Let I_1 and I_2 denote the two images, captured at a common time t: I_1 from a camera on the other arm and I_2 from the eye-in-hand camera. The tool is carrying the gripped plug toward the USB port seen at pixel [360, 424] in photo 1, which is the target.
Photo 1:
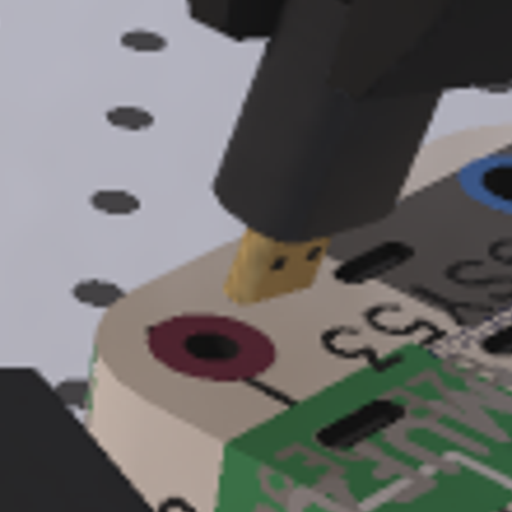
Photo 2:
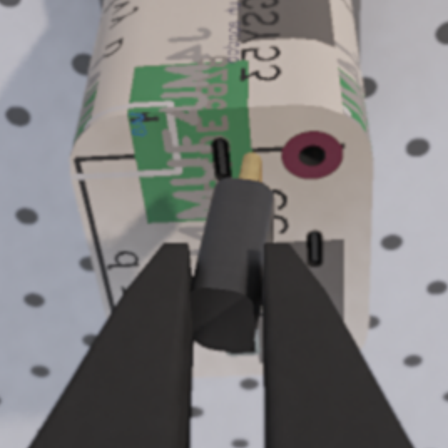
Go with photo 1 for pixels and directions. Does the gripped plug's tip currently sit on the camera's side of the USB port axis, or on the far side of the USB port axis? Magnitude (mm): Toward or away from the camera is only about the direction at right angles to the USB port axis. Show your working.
Photo 1: tip at (266, 288), USB port at (360, 424)
Photo 2: tip at (253, 173), USB port at (221, 160)
Let g be the gap along the axis, d the offset away from photo 1's camera, and s the offset to the right in photo 1
s ≈ -7.8 mm
In photo 1 it looks 8.1 mm out along the axis: 0.85 g + 0.52 d + 0.01 s = 8.1
In photo 2 it looks 4.3 mm across the axis (right is positive): 0.64 d - 0.77 s = 4.3
Solving: g = 11.3 mm, d = -2.7 mm
Final answer: 2.7 mm to the camera's side
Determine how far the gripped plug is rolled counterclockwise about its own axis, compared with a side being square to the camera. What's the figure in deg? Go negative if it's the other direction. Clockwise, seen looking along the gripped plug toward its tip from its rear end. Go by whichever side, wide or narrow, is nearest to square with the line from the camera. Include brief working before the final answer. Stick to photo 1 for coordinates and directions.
Across its tip, its midline runs from (254, 278) to (279, 298)
Square to the camera, that would run from (249, 282) to (284, 295)
So it's rolled about 32° clockwise
Final answer: -32
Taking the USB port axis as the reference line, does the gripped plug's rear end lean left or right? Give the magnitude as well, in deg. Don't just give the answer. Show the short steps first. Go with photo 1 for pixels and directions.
Tip at (266, 288)
10 mm back along its center line: (316, 166)
If it were straight, that would be at (286, 160)
The difference has a component of 30.3 px right
At about 15.16 px/mm, that's 30.3 / 15.16 = 2.0 mm
Its rear end leans asin(2.0 / 10) = 12° that way, so its tip points left
Final answer: 12° right
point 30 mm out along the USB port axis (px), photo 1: (426, 42)
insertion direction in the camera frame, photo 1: [-0.03, 0.85, 0.53]
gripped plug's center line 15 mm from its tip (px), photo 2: (235, 259)
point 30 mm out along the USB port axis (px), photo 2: (216, 309)
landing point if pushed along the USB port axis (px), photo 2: (253, 123)
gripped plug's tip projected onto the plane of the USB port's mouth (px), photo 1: (246, 425)
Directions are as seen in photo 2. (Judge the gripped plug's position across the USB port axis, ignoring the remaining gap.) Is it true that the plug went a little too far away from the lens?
No
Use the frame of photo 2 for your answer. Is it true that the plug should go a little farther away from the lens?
Yes
